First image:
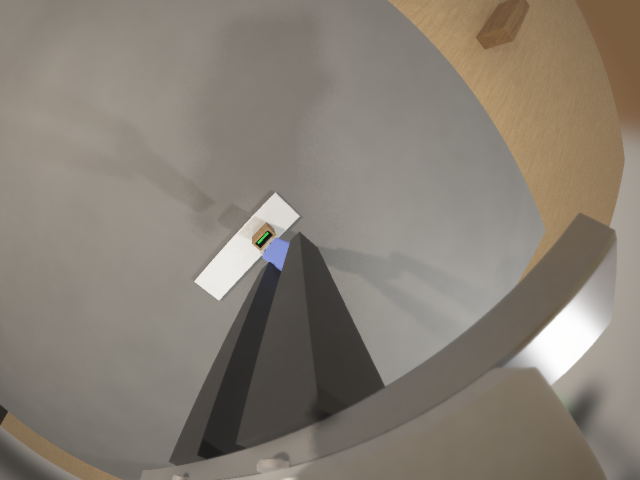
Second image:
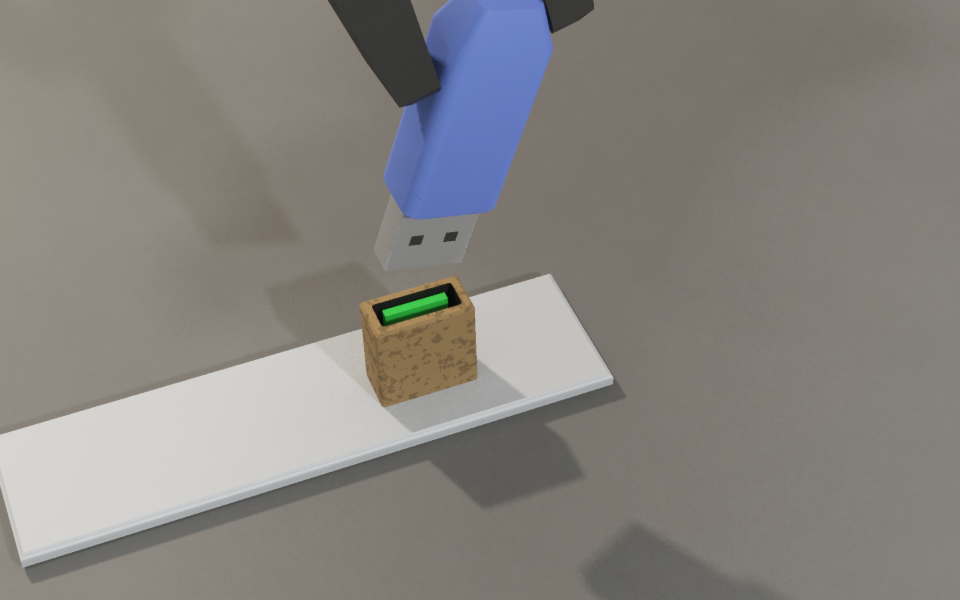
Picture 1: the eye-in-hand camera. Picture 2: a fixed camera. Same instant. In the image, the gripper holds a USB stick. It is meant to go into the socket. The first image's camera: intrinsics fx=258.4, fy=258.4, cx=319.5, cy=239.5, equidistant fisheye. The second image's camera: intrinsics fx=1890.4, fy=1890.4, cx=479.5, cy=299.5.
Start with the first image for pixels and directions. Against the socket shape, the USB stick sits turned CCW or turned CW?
CCW

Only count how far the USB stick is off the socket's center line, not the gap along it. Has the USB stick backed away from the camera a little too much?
Yes

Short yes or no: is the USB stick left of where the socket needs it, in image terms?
No

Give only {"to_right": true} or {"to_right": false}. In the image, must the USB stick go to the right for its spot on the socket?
{"to_right": false}

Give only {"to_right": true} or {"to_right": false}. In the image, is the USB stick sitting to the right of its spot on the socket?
{"to_right": true}

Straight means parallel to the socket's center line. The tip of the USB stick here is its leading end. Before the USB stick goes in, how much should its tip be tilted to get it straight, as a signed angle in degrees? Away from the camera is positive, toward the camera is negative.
-5°

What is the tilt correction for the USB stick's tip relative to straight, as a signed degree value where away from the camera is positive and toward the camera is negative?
-5°

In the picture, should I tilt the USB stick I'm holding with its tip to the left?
No

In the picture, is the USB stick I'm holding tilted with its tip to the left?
Yes
